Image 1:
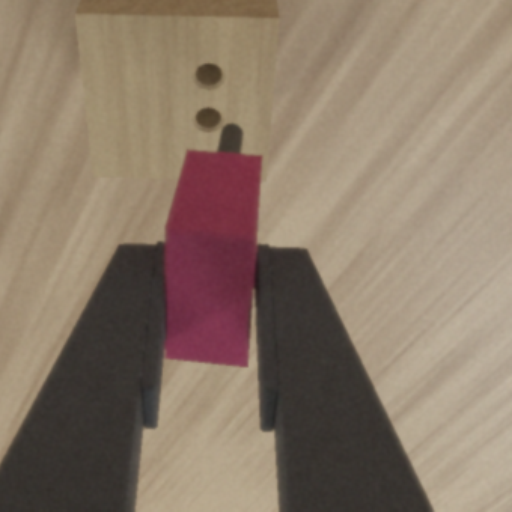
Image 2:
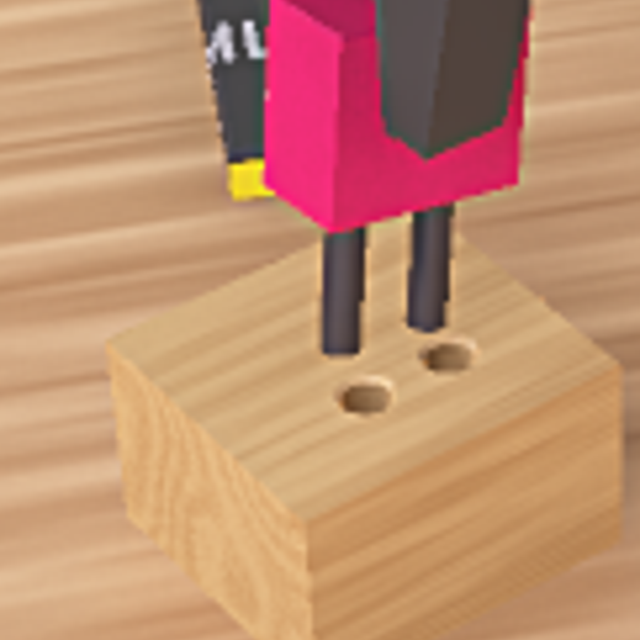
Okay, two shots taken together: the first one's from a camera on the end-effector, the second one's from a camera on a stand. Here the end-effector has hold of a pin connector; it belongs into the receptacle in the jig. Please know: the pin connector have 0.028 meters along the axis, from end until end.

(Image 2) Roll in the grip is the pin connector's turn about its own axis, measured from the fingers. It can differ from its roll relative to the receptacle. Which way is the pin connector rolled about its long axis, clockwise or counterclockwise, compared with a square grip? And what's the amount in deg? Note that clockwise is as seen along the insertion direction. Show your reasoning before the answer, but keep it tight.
Across its leading end, its midline runs from [323, 352] to [441, 318]
Square in the fingers, that would run from [324, 352] to [441, 318]
So it's rolled about 1° clockwise
So: 1° clockwise
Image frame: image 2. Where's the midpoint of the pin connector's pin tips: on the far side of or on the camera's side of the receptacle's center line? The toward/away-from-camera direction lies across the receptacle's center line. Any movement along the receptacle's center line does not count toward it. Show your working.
Image 2: leading end at [383, 335], receptacle at [408, 374]
Image 1: leading end at [231, 158], receptacle at [208, 98]
Let g be the gap along the axis, d the offset away from image 2's camera, and s the offset to the right in image 2
s ≈ -1.7 mm
In image 2 it looks 3.1 mm out along the axis: 0.77 g + 0.64 d = 3.1
In image 1 it looks 8.3 mm out along the axis: 0.6 g - 0.42 d - 0.68 s = 8.3
Solving: g = 8.3 mm, d = -5.1 mm
So: camera's side
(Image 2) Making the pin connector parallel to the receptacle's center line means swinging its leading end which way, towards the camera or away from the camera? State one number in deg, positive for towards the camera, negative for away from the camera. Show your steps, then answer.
If it were straight, the pin connector would be seen about 51° from end-on
It's seen about 62° from end-on
Its tail end leans 62 - 51 = 11° away from the camera, so its leading end points towards the camera
So: -11
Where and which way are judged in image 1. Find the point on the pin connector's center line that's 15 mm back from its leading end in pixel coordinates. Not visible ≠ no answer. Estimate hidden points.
[220, 222]
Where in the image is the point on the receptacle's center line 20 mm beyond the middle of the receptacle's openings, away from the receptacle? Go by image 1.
[204, 195]
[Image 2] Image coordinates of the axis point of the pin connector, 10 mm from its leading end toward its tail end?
[389, 219]
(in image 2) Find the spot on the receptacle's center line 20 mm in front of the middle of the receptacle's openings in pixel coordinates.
[395, 171]
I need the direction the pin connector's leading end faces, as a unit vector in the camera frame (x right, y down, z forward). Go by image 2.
[-0.12, 0.88, 0.47]
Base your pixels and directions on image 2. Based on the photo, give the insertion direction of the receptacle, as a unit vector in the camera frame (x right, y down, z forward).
[-0.04, 0.77, 0.63]
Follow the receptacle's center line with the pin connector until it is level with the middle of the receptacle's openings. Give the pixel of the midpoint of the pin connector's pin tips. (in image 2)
[388, 417]
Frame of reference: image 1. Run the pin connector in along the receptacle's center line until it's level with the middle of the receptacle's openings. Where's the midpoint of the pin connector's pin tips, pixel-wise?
[230, 121]
